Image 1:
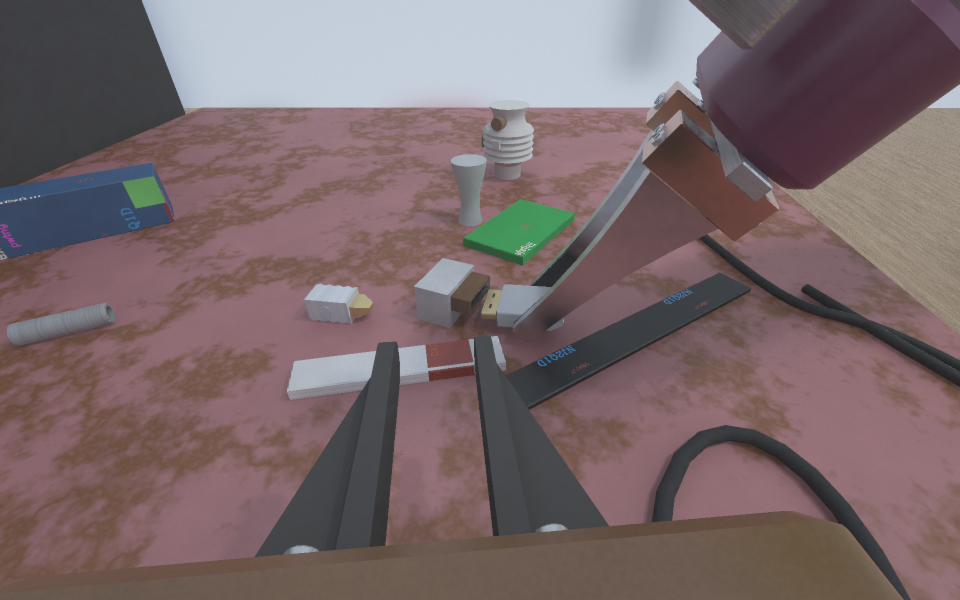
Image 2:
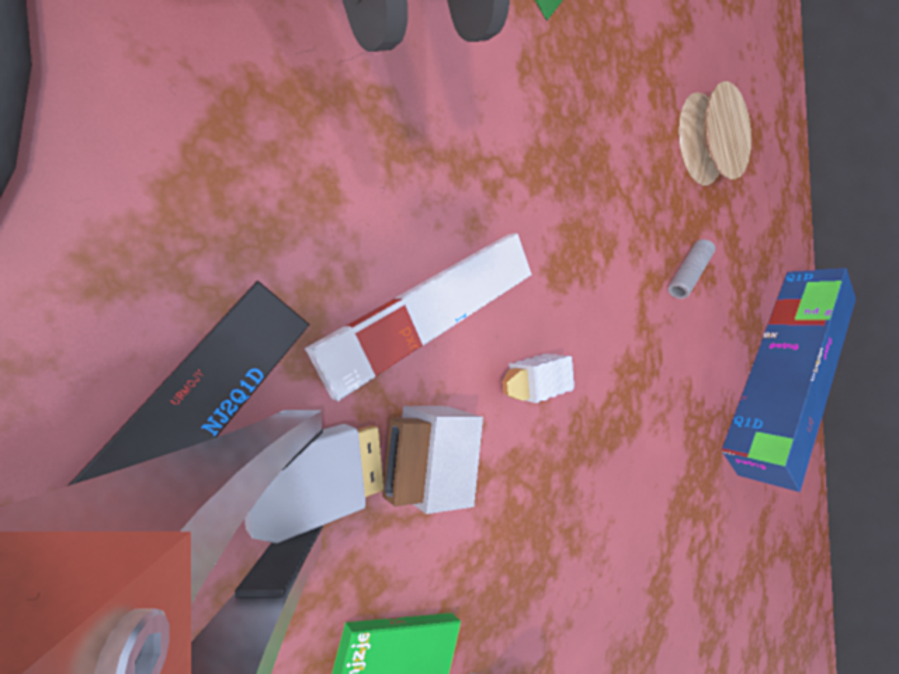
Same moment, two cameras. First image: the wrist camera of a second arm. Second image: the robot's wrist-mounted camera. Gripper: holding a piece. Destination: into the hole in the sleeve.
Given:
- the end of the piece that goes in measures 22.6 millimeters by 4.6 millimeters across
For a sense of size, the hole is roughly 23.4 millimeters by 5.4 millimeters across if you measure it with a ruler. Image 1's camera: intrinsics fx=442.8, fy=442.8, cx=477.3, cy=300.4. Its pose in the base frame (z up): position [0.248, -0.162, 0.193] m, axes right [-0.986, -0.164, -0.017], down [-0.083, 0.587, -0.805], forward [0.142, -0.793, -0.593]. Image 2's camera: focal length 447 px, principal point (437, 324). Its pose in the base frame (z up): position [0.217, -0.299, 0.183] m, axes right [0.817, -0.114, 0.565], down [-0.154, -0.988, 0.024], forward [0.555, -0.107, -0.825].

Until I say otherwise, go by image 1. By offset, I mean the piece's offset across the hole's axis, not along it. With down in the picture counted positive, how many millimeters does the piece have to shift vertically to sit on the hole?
-3.9 mm
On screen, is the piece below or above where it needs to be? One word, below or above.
below
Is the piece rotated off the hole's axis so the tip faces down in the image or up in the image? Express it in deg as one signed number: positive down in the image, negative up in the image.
+10
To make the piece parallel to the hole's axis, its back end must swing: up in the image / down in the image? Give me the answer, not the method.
down
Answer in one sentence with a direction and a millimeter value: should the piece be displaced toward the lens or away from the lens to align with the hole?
It should be displaced 3.0 mm toward the lens.
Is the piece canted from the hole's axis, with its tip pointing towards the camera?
yes
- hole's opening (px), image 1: (480, 295)
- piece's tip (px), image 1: (485, 303)
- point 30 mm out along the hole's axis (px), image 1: (531, 308)
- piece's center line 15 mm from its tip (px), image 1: (511, 305)
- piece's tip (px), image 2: (377, 457)
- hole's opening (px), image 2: (392, 461)
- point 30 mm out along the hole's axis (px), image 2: (305, 467)
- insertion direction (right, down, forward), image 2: [0.82, 0.11, 0.56]
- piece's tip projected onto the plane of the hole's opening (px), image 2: (385, 457)
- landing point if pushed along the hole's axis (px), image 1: (480, 302)
